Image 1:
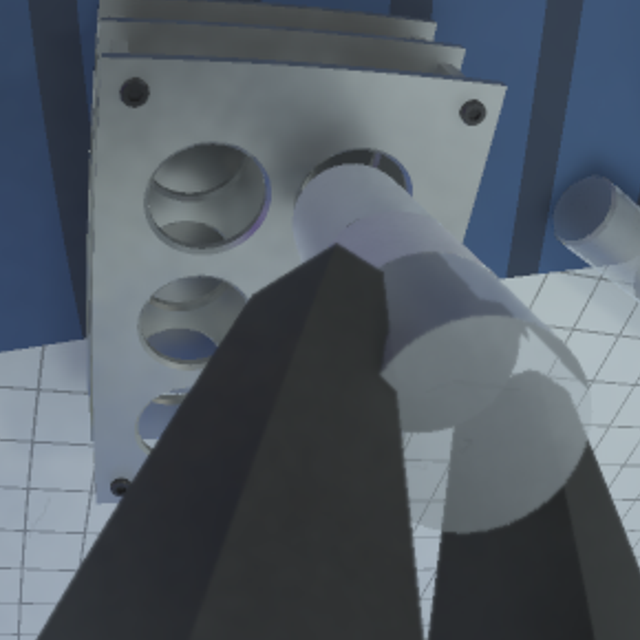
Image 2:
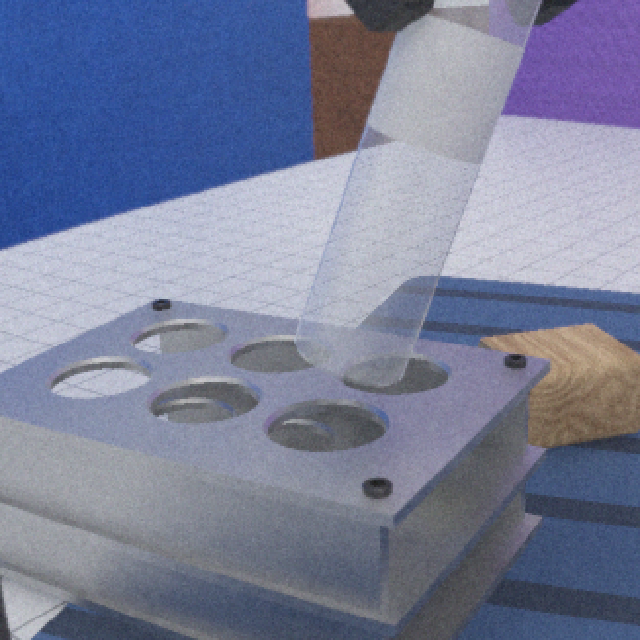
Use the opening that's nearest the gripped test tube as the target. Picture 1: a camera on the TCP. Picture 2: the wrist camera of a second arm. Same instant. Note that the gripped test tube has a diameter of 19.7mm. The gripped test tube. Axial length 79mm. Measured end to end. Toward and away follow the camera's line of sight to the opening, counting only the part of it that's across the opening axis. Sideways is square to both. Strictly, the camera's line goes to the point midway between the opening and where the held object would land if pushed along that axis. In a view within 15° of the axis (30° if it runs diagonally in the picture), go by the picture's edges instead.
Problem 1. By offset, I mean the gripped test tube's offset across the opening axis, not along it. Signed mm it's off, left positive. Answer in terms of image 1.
2.0 mm
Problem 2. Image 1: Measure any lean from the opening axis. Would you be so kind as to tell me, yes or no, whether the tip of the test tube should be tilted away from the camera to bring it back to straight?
No
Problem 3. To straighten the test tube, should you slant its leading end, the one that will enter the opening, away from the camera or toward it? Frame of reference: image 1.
toward
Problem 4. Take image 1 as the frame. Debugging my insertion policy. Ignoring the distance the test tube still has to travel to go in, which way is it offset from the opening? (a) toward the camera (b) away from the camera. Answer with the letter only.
a
